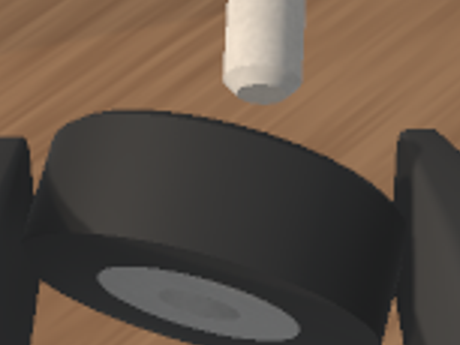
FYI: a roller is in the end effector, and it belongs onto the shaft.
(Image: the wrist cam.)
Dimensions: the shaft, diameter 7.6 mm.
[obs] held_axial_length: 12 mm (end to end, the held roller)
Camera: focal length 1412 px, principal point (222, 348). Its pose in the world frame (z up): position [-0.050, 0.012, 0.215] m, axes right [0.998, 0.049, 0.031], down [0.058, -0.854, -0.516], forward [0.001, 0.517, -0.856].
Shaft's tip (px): (261, 94)
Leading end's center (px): (231, 188)
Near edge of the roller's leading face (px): (233, 119)
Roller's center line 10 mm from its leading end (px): (203, 287)
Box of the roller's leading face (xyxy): [54, 105, 410, 257]
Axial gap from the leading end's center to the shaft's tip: 10.1 mm
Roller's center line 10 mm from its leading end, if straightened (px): (225, 290)
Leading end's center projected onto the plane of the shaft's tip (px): (236, 88)
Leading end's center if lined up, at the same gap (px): (256, 193)
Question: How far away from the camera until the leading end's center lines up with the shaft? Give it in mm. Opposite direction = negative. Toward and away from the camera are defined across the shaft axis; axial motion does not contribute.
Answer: 1.0
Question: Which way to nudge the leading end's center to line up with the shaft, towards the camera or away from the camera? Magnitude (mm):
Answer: Away, 1.0 mm
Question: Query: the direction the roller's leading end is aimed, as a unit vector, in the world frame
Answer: [0.20, 0.93, 0.31]
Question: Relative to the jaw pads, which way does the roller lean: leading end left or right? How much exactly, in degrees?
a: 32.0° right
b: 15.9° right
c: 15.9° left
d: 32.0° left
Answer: b
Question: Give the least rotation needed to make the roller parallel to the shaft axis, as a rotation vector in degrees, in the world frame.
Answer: [0, -4, 11]
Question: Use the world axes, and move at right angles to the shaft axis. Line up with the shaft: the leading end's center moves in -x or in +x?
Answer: +x
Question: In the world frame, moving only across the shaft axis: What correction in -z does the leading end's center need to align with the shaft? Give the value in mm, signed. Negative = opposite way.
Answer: 0.9
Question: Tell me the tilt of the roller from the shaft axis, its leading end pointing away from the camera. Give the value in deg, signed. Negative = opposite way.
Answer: -0.1
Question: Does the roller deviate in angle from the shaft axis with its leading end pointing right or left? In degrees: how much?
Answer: Right, 11.7°
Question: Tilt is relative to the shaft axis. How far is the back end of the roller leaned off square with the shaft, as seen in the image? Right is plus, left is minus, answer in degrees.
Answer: -11.7°
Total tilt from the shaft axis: 11.7°
